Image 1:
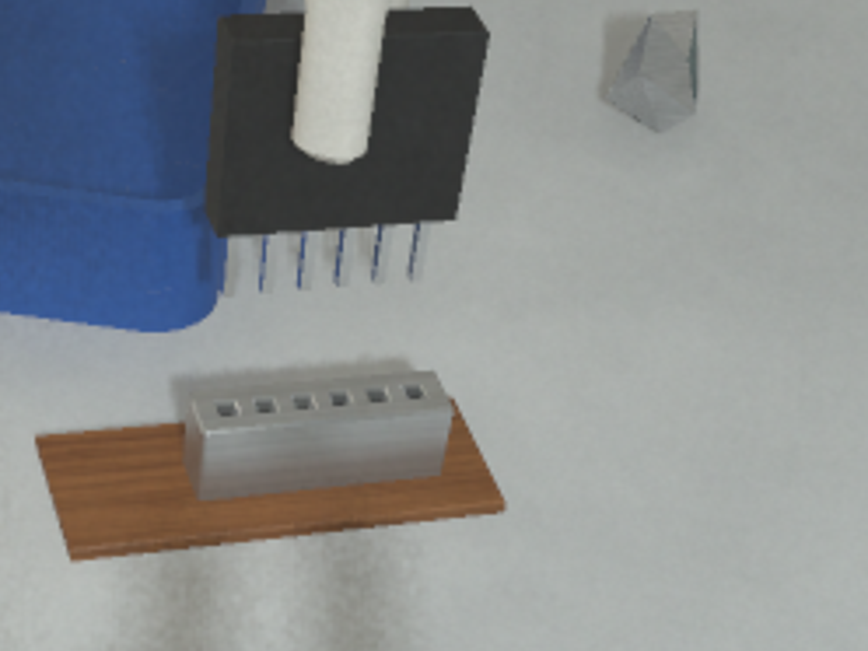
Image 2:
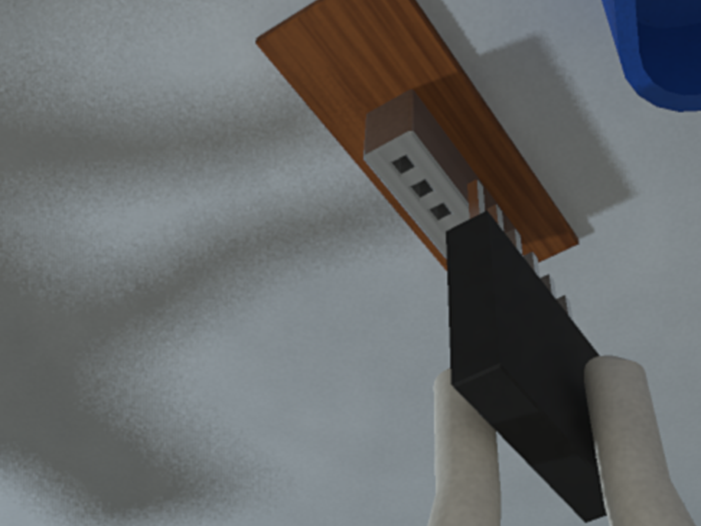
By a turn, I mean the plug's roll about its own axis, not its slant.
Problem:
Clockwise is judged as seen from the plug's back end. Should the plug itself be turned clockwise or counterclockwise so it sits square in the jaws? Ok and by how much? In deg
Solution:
30.3° clockwise
